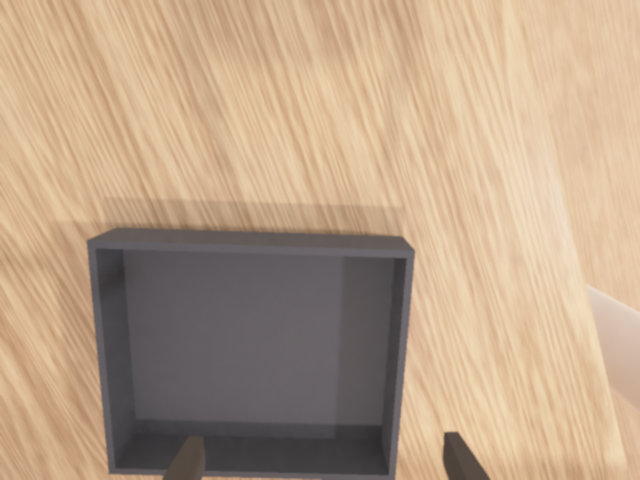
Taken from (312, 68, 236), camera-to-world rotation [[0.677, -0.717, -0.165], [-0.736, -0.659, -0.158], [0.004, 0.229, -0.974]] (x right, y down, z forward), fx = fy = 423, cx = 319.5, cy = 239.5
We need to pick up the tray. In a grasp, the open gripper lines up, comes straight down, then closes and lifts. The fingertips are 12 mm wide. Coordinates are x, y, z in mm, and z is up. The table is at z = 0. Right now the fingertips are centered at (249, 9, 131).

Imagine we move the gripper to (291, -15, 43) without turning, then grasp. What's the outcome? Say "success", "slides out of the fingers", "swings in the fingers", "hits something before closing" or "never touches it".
never touches it

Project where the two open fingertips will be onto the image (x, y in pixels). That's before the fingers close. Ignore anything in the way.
(344, 292) and (486, 290)

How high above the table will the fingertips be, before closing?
43 mm

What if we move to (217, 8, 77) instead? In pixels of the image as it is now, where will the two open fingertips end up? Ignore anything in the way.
(190, 408) and (351, 405)

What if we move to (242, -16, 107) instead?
(262, 452) and (456, 449)
